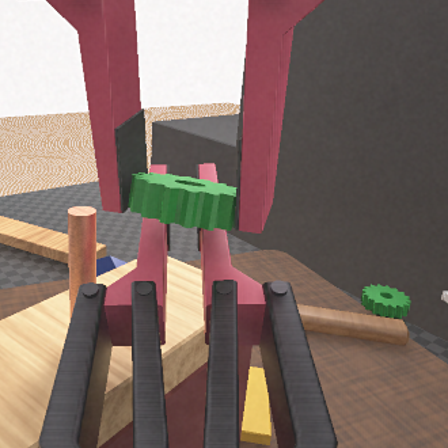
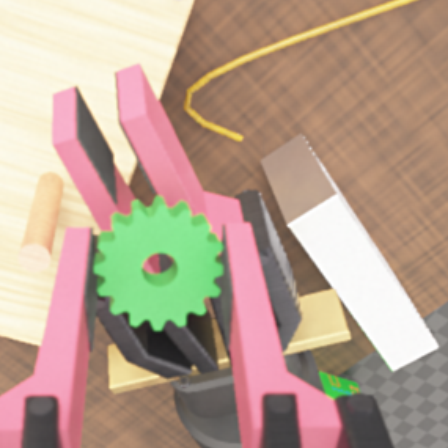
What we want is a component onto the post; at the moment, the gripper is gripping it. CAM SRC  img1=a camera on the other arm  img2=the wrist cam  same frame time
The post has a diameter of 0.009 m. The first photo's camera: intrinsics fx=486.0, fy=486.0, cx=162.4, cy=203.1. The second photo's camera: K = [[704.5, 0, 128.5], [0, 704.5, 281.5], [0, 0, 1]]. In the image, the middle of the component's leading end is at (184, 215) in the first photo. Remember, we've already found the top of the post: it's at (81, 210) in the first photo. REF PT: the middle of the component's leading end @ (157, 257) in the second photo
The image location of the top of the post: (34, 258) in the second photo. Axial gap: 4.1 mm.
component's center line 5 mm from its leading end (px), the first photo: (187, 199)
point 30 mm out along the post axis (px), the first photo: (80, 117)
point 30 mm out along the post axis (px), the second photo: (20, 320)
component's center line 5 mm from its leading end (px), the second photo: (158, 263)
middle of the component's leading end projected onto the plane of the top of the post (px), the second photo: (156, 250)
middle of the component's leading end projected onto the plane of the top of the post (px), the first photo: (183, 228)

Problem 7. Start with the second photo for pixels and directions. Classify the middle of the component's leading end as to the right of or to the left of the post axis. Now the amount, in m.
0.0338 m right

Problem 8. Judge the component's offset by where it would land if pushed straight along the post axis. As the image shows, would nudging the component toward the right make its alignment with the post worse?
Yes

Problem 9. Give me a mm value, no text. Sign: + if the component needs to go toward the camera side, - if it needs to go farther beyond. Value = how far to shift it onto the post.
-5.7

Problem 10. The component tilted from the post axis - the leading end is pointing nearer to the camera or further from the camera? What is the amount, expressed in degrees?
11° further

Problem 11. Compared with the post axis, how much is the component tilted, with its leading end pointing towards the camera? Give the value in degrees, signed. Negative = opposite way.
-11

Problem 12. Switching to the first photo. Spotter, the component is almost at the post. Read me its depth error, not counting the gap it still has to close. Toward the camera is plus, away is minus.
+12.4 mm
